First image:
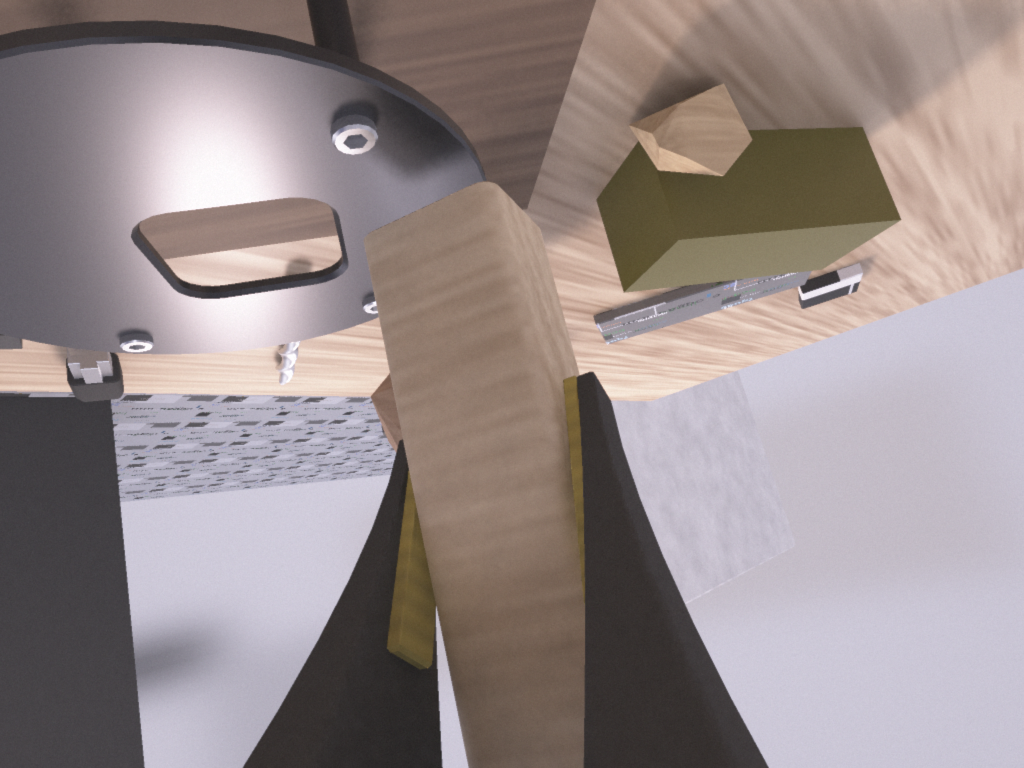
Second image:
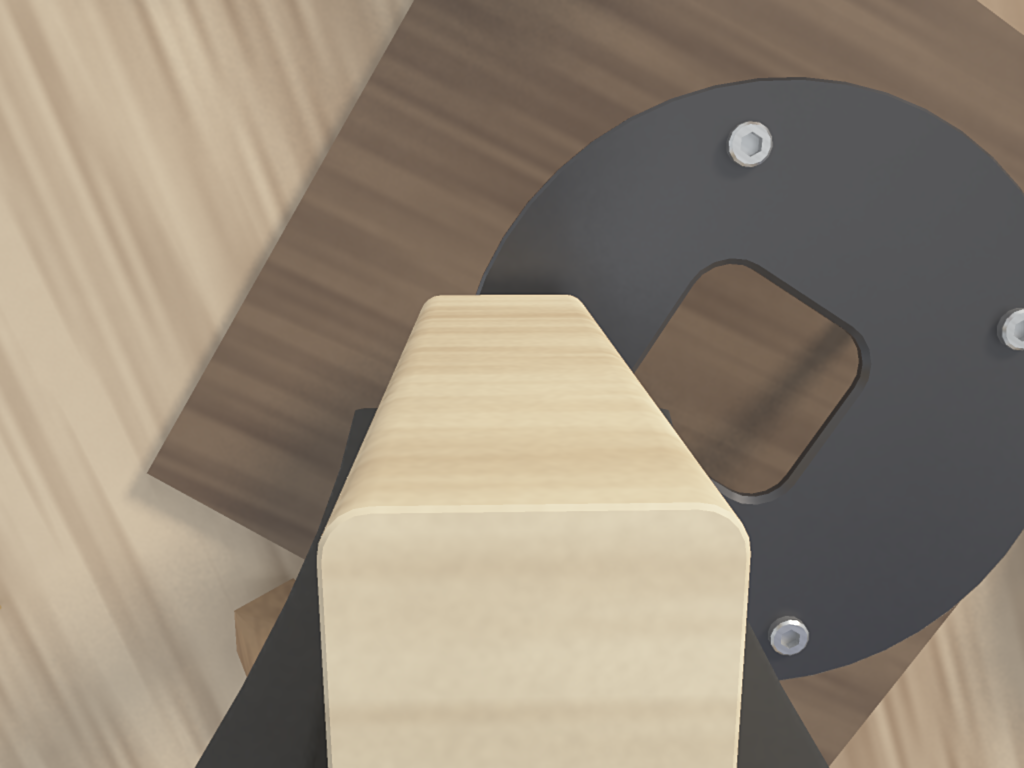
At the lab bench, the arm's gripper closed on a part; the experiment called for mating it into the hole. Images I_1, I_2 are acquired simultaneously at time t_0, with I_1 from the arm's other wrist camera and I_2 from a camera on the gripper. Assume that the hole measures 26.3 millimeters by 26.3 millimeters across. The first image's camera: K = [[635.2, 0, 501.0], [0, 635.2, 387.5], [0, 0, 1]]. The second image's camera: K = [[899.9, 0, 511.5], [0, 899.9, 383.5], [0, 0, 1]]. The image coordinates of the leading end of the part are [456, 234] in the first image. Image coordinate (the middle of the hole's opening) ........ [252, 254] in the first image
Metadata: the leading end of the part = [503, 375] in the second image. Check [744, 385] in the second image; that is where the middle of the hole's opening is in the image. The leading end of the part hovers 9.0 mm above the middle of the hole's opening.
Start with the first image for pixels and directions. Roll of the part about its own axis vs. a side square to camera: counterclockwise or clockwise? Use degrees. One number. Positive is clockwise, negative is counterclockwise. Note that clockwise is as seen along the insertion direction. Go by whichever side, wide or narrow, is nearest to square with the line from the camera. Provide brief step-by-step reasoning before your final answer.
Across its tip, its midline runs from [396, 261] to [520, 206]
Square to the camera, that would run from [386, 251] to [525, 218]
So it's rolled about 22° counterclockwise
Final answer: -22
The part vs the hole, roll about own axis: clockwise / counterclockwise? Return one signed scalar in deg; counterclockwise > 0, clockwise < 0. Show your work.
Across its tip, its midline runs from [396, 261] to [520, 206]
Matched to the hole, that would run from [385, 245] to [524, 225]
So it's rolled about 32° counterclockwise
Final answer: 32
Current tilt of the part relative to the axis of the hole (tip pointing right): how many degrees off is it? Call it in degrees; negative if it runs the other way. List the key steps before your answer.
Tip at [456, 234]
50 mm back along its center line: [544, 606]
If it were straight, that would be at [544, 606]
The difference has a component of 0.0 px right
At about 8.19 px/mm, that's 0.0 / 8.19 = 0.0 mm
Its rear end leans asin(0.0 / 50) = 0° that way
Final answer: 0
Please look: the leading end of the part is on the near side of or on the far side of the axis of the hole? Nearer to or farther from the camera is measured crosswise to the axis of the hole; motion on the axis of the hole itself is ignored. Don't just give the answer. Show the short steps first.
The first image: tip at [456, 234], hole at [252, 254]
The second image: tip at [503, 375], hole at [744, 385]
Let g be the gap along the axis, d the offset away from the first image's camera, and s the offset to the right in the first image
s ≈ 29.1 mm
In the first image it looks -0.7 mm out along the axis: 0.88 g + 0.47 d - 0.07 s = -0.7
In the second image it looks 17.5 mm across the axis (down is positive): -0.99 d + 0.12 s = 17.5
Solving: g = 9.1 mm, d = -14.1 mm
Final answer: near side
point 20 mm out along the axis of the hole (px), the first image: [271, 376]
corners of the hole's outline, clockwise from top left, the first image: [122, 221], [328, 195], [347, 277], [190, 301]
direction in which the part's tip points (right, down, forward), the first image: [-0.23, -0.95, 0.23]
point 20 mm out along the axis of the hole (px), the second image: [795, 427]
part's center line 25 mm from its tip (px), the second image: [509, 435]
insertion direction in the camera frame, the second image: [-0.03, -0.23, 0.97]
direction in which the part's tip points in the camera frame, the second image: [-0.03, -0.23, 0.97]
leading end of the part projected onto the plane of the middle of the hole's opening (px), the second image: [502, 360]
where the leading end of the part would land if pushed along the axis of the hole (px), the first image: [442, 178]
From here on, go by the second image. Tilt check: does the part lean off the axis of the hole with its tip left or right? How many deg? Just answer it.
0°
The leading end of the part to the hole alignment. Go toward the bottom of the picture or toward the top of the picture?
down
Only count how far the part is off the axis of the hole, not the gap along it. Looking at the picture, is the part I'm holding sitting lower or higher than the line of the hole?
higher
